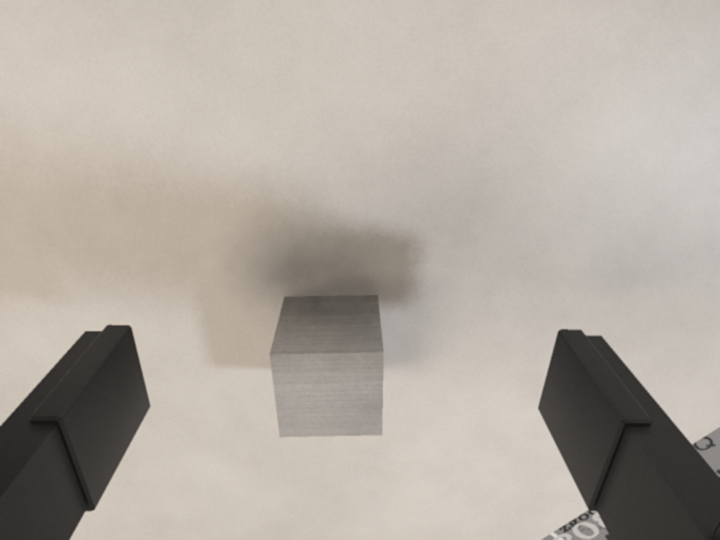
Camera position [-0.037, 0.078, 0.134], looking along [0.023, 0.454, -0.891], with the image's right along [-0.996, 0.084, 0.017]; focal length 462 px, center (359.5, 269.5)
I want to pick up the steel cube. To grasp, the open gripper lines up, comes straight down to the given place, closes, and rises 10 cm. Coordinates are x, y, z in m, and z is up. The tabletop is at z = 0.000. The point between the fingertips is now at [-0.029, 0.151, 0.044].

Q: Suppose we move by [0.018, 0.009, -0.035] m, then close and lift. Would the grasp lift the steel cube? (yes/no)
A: yes

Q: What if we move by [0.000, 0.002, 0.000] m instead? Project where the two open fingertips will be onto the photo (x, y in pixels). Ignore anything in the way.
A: [144, 374] and [545, 376]
